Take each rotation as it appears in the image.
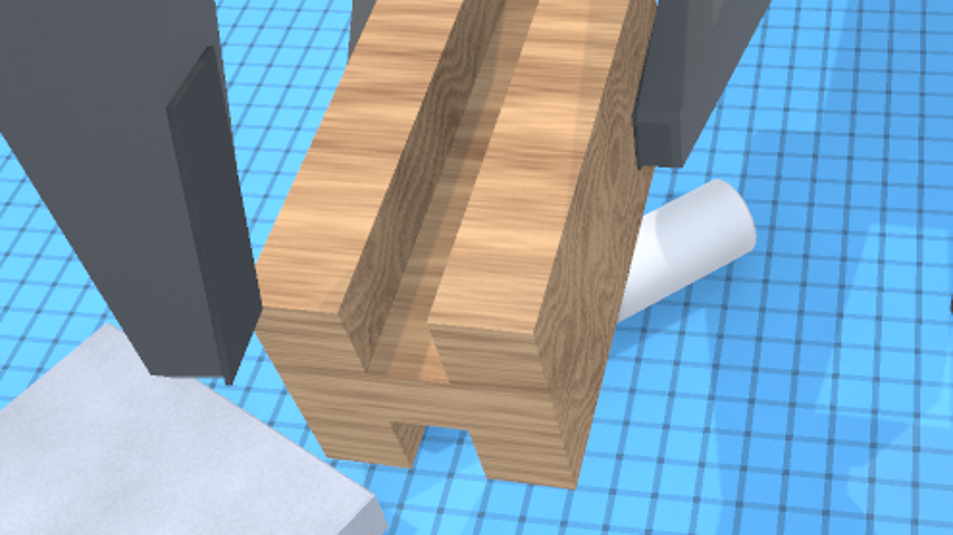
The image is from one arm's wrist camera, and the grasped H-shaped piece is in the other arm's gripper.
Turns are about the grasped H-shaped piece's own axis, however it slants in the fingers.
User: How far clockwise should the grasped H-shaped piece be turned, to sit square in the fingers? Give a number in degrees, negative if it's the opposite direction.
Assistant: 2
